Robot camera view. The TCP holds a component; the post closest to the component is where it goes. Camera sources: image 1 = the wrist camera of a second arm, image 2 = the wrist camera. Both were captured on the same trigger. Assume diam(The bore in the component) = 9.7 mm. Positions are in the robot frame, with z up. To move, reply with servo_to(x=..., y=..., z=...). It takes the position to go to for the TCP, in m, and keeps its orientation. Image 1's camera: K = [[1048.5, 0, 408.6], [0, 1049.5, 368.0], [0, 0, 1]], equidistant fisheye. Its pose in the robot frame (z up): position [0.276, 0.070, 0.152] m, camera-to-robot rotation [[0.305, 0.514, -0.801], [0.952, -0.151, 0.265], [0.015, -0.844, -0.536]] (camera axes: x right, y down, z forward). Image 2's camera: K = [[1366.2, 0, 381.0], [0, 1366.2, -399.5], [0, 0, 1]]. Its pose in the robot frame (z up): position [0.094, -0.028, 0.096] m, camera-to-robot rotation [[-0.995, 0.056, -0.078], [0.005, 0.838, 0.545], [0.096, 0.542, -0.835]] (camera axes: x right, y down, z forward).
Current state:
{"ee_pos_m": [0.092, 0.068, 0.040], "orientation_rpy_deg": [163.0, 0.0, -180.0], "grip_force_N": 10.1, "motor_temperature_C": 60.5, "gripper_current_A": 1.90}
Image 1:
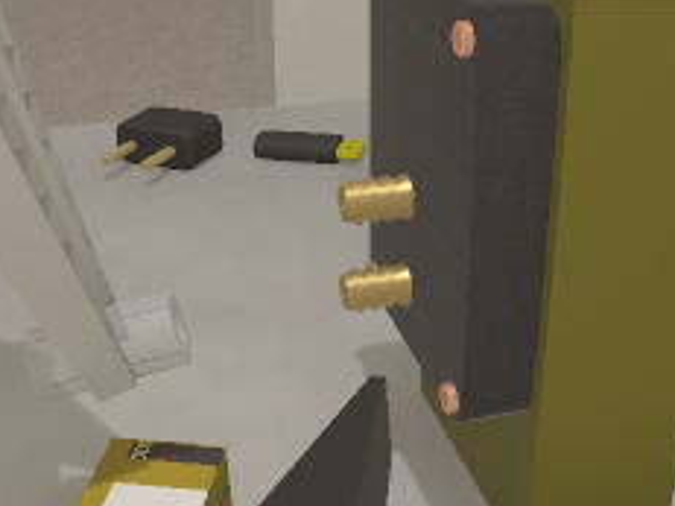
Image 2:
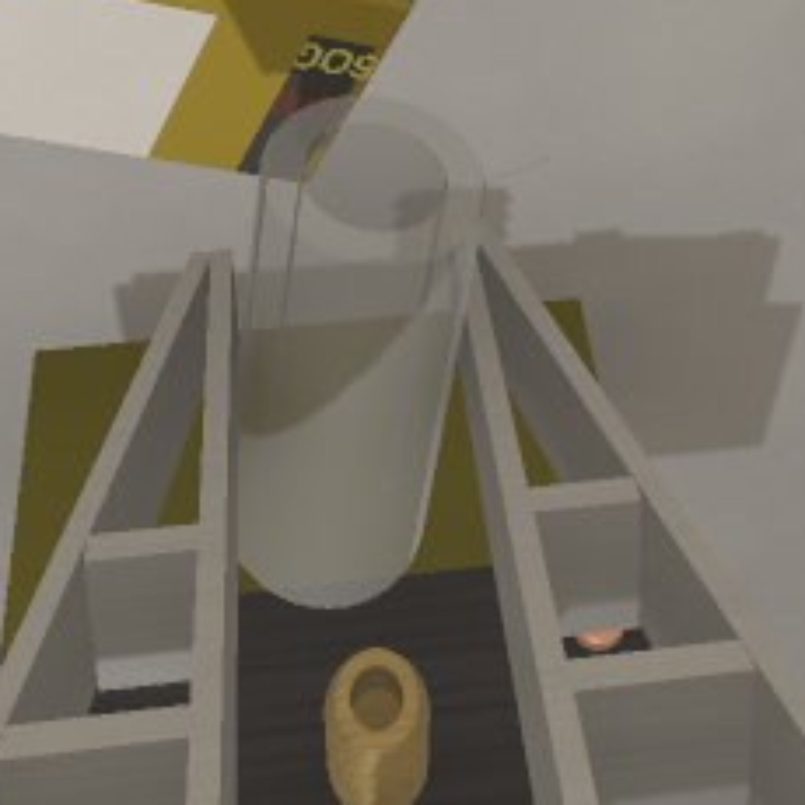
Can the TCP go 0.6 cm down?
servo_to(x=0.092, y=0.068, z=0.034)
